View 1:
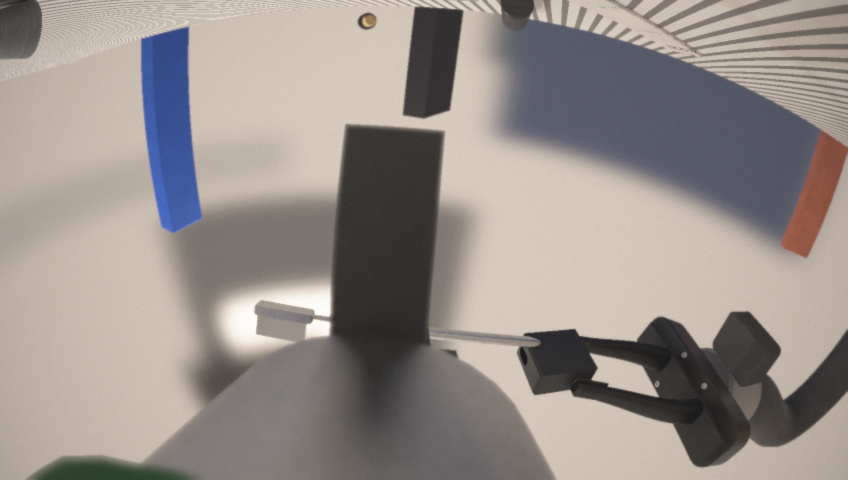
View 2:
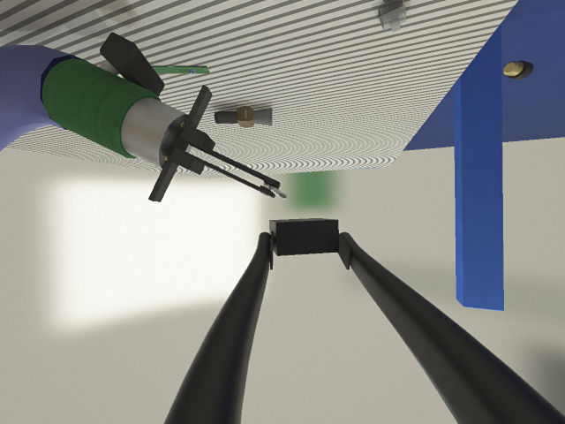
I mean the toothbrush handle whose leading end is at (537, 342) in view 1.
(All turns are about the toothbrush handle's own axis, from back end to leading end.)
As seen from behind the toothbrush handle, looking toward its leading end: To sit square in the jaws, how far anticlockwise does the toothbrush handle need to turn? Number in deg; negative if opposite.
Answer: 0
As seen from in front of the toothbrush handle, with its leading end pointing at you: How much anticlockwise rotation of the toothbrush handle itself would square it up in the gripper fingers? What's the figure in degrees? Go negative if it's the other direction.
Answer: 0
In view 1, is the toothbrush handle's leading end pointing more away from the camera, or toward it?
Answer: away
